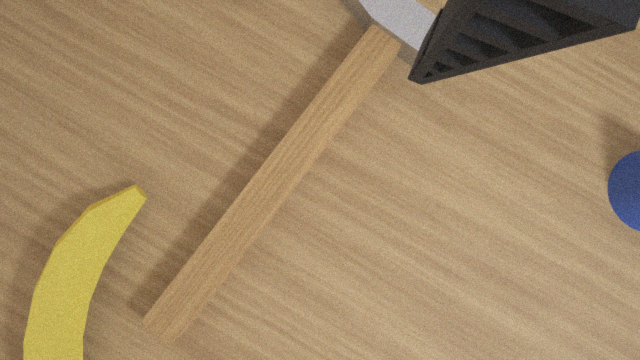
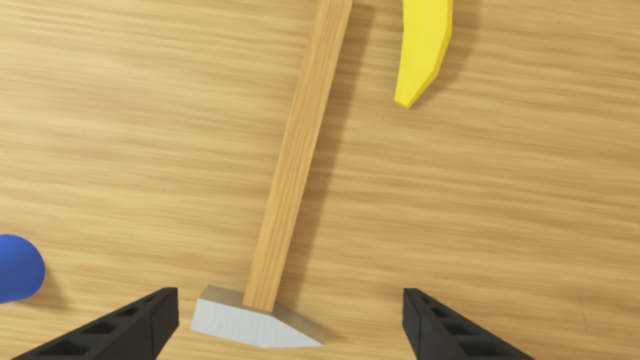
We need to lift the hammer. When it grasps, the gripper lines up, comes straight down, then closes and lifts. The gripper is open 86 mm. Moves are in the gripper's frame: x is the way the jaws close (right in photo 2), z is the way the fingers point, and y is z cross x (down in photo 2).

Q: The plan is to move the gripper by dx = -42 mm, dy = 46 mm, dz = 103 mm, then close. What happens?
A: It's held firmly, and lifts cleanly.

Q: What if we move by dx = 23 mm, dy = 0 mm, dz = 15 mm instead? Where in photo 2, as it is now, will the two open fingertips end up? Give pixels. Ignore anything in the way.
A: (245, 290) and (447, 291)

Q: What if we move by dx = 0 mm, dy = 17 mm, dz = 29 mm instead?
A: (204, 312) and (387, 313)
